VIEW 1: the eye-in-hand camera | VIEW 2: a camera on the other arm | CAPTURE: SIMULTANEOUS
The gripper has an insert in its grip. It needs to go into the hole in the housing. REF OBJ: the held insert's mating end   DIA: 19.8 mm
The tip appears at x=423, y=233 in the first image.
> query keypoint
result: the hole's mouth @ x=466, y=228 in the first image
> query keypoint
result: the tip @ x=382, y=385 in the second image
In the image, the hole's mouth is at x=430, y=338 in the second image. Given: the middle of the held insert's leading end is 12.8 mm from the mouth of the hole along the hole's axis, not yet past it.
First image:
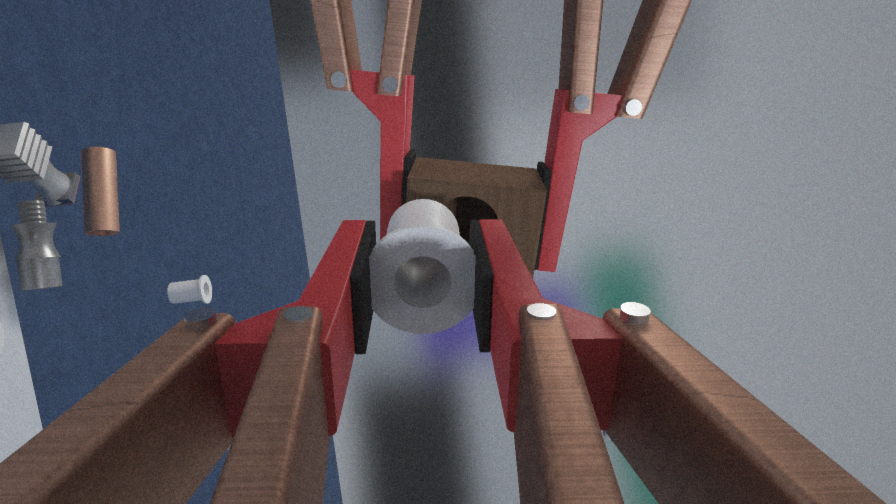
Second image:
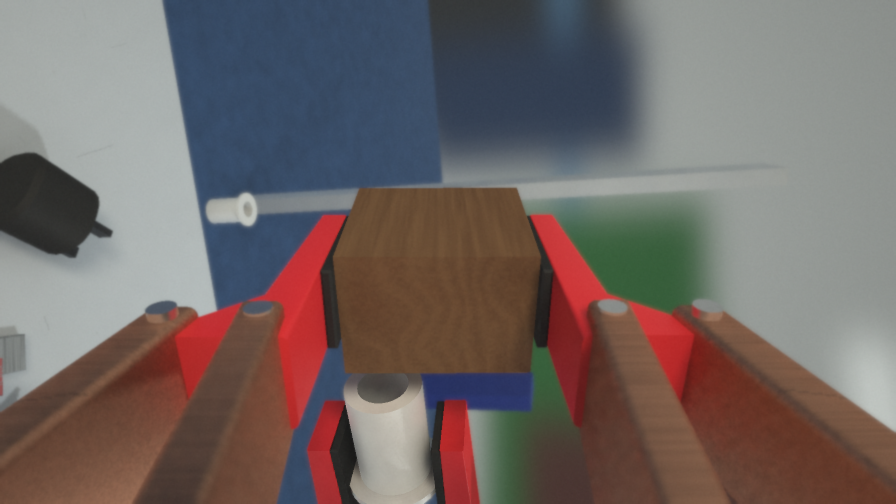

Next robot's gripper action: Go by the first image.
Swing the insert's back end 4° to the left, pivoting on its tip. Shift the insert 12 mm to the right and 2 mm away from the viewer. Then push it straight in.
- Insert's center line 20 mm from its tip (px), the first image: x=423, y=262
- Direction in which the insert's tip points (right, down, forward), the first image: [-0.04, -0.39, 0.92]
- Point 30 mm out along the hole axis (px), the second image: x=431, y=430
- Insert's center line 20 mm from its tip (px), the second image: x=392, y=442
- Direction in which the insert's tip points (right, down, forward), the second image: [-0.07, -0.88, -0.47]
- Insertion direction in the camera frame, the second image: [0.00, -0.89, -0.45]
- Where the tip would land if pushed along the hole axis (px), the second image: x=380, y=343
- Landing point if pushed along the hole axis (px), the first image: x=426, y=218
